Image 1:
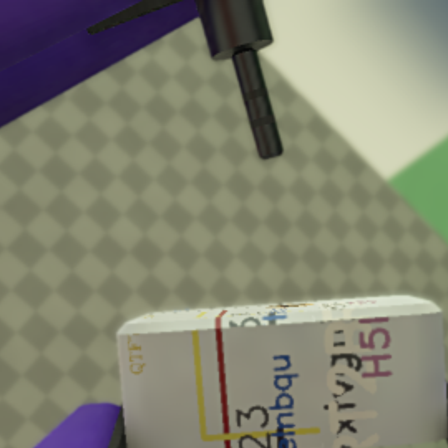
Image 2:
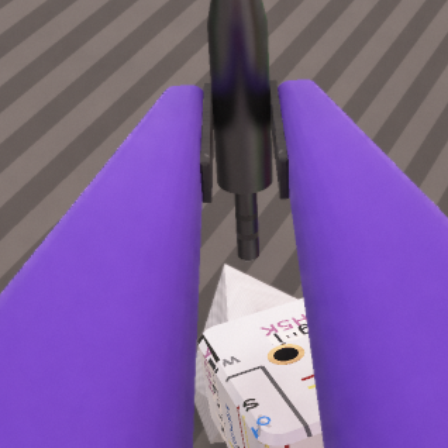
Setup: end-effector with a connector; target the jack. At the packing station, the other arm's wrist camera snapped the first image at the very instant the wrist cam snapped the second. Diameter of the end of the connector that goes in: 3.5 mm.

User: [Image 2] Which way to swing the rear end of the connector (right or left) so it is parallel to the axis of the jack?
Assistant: Left
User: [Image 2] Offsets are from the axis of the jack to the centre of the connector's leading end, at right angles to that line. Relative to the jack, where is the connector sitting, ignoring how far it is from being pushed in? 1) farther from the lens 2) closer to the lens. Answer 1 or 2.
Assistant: 2
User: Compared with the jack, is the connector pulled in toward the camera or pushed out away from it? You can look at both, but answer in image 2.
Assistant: Pulled in
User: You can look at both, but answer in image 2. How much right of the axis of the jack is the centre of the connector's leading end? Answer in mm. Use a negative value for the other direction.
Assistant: -3
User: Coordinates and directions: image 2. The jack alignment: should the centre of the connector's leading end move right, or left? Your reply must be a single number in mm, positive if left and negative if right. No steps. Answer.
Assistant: -3
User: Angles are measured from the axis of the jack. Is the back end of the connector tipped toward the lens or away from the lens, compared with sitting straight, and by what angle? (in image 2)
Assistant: Toward the lens, 11°
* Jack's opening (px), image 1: x=289, y=306
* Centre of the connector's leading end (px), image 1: x=272, y=158
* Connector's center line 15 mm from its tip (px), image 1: x=240, y=42
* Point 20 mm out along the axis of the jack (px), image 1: x=278, y=148
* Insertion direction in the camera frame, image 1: [0.07, 0.99, 0.14]
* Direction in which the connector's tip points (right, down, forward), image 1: [0.27, 0.95, 0.18]
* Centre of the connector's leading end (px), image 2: x=248, y=256
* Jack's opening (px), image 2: x=285, y=354
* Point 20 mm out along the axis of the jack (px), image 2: x=268, y=244
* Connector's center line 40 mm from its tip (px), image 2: x=237, y=17
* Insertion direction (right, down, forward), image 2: [0.15, 0.96, 0.24]
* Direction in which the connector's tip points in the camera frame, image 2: [0.04, 0.91, 0.41]
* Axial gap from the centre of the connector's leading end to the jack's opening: 19 mm
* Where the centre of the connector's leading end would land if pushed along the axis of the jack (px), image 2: x=266, y=363
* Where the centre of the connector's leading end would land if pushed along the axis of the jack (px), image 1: x=283, y=305
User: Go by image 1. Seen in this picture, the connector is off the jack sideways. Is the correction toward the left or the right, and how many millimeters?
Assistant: Toward the right, 1 mm
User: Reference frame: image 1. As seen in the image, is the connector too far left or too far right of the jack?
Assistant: Too far left
